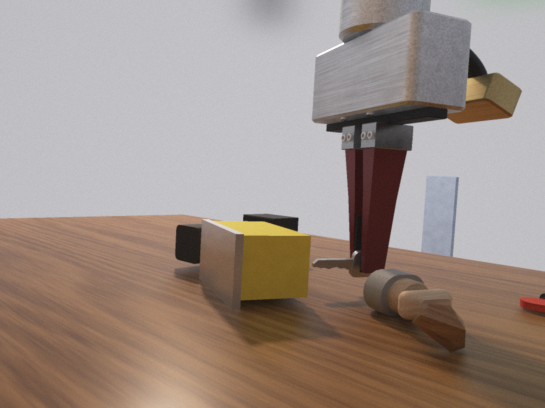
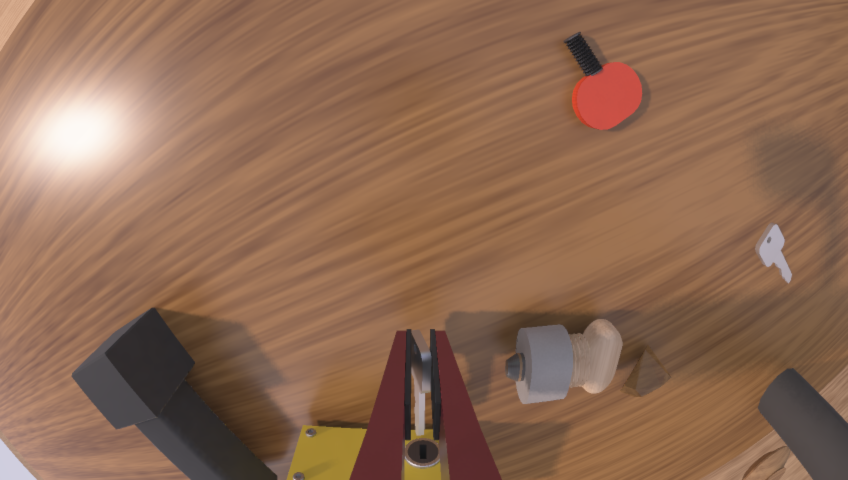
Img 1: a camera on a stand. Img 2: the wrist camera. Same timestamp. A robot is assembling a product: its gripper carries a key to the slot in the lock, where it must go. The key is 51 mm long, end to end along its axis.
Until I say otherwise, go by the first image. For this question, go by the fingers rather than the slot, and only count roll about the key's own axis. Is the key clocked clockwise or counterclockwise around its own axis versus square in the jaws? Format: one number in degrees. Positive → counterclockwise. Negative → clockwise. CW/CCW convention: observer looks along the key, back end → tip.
15
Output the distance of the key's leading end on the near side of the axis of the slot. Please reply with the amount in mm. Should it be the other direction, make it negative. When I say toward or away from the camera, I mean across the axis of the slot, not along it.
-2
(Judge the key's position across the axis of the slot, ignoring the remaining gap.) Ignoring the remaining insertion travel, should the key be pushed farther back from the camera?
No.
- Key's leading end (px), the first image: [312, 264]
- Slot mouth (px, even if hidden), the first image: [296, 265]
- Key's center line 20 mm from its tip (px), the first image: [338, 264]
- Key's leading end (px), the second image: [418, 432]
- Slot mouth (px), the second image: [423, 451]
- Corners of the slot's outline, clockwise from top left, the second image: [419, 444], [426, 444], [426, 458], [419, 458]
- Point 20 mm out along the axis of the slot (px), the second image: [423, 423]
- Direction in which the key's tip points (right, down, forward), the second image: [0.00, 0.93, 0.37]
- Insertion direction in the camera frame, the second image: [0.00, 0.93, 0.37]
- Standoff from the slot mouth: 13 mm
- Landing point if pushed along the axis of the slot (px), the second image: [418, 451]
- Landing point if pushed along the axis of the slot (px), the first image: [294, 265]
